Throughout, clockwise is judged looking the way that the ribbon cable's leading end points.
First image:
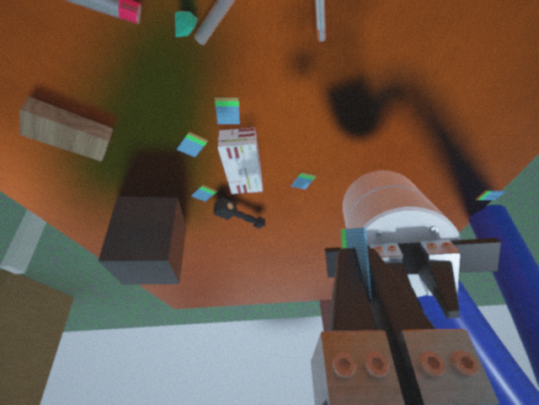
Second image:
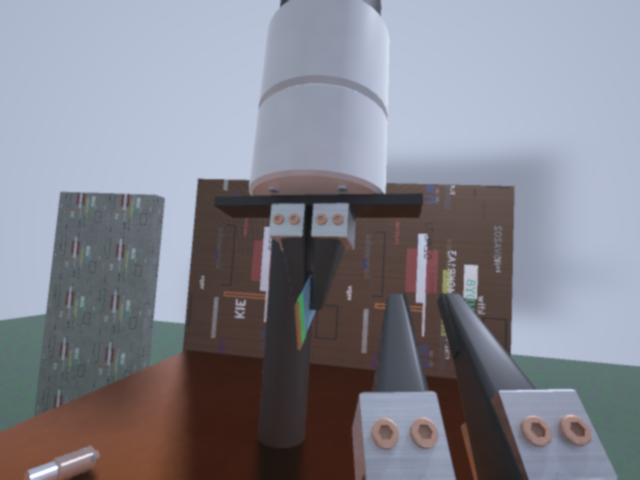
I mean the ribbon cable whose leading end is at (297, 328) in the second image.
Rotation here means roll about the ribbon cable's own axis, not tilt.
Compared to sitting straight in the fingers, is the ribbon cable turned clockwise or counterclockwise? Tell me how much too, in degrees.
2° counterclockwise
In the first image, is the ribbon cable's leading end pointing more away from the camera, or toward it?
away
